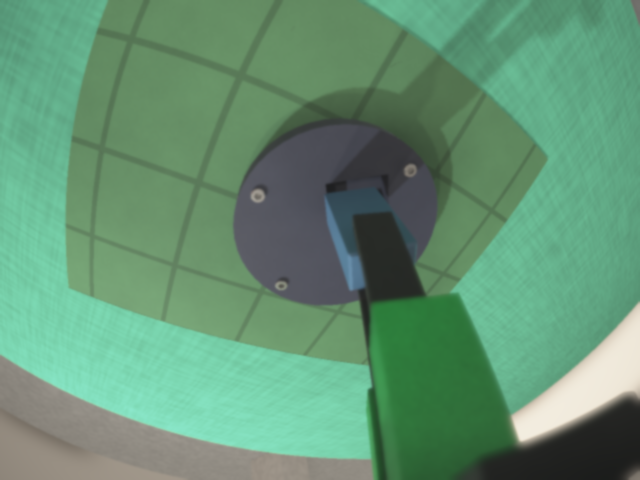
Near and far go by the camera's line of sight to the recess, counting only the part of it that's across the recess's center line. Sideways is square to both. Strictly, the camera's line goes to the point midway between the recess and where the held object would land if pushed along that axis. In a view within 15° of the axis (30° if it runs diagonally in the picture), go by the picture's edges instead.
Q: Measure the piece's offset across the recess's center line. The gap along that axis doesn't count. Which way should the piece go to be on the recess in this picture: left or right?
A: right

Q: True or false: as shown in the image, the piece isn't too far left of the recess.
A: False
